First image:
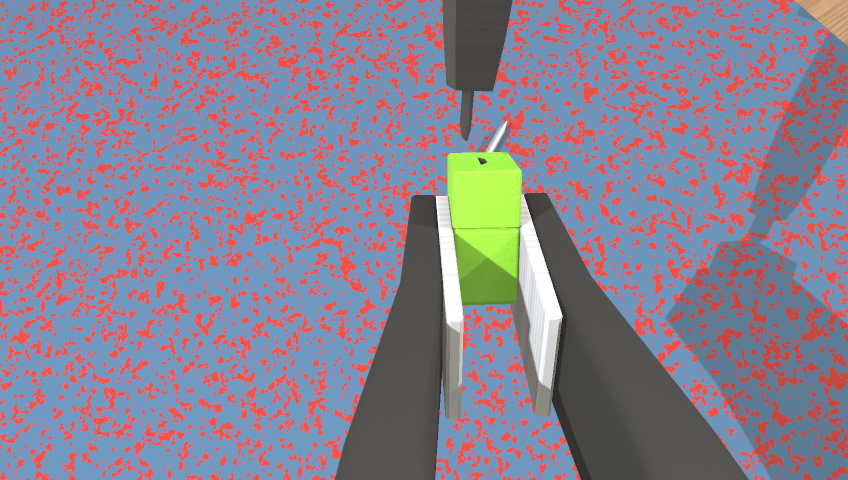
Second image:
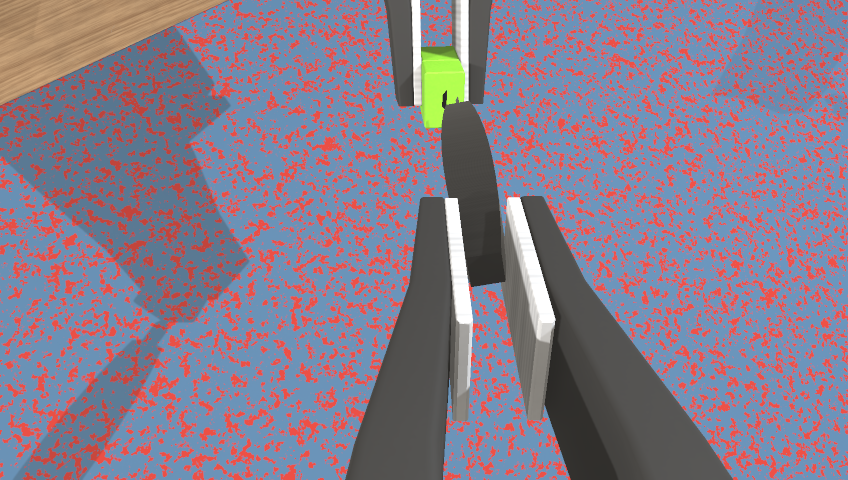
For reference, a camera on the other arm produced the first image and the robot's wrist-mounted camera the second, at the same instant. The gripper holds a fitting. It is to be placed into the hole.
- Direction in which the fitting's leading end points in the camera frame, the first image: [-0.06, 0.94, 0.34]
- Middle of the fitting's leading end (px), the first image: (465, 139)
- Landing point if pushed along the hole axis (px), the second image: (455, 97)
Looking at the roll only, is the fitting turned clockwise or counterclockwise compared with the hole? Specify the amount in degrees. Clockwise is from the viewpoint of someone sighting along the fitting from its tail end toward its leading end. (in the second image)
Counterclockwise, 11°
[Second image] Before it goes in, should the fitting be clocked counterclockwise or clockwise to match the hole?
clockwise
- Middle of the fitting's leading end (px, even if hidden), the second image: (457, 102)
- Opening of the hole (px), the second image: (444, 100)
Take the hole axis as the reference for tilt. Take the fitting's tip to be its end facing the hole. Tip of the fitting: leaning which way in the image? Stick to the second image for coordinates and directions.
Right
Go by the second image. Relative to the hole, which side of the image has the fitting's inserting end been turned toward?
Right
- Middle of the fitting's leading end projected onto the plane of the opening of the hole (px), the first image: (464, 162)
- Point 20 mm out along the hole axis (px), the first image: (484, 41)
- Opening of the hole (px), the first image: (482, 160)
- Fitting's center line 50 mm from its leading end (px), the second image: (471, 183)
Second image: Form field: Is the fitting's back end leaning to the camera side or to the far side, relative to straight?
The back end leans 3° to the camera side.
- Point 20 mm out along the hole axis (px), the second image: (453, 129)
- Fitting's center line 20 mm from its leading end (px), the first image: (475, 16)
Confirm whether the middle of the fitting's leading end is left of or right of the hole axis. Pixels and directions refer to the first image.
Left
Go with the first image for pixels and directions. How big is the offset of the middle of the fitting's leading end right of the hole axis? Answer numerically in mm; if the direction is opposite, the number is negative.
-3.1
